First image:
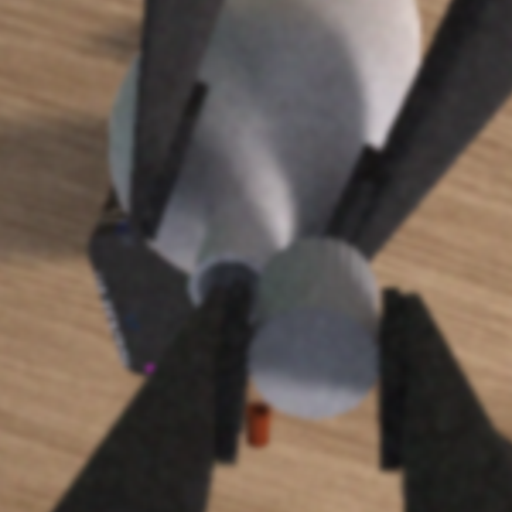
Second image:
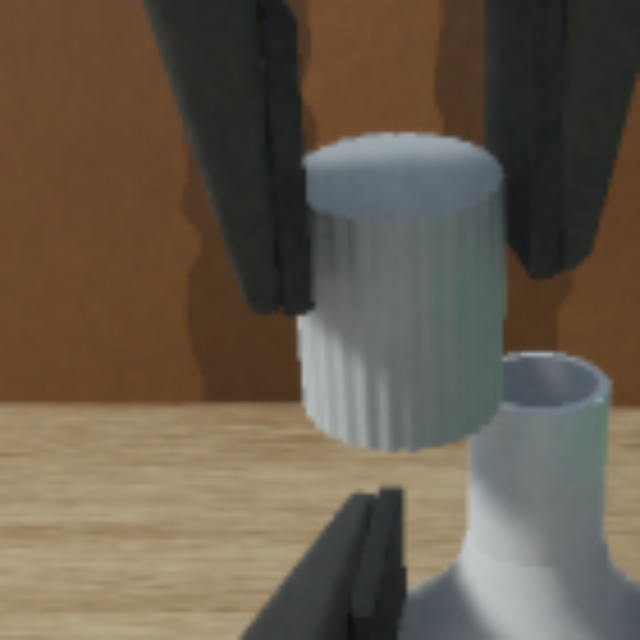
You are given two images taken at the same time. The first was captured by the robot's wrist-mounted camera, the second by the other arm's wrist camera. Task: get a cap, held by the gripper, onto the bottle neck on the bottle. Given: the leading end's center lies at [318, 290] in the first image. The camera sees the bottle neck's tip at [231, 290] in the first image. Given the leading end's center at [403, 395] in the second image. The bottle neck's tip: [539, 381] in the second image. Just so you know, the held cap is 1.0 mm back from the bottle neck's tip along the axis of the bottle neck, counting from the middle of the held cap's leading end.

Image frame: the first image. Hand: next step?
Tilt the cap's tail end 6° farther from the camera, pivoting on its leading end. Shift the cap 11.6 mm left and 3.2 mm farther from the camera. Then guide it straight on.
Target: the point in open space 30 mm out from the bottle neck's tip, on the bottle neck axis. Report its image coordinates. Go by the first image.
[199, 432]
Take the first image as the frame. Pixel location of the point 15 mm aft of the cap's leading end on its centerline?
[314, 345]
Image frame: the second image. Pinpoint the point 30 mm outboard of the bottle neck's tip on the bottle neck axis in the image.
[546, 27]
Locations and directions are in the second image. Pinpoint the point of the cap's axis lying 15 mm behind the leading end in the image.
[397, 228]
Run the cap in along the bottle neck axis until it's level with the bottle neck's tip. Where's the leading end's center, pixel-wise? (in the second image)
[404, 406]
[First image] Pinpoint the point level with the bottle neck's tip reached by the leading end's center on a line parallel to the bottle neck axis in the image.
[318, 286]
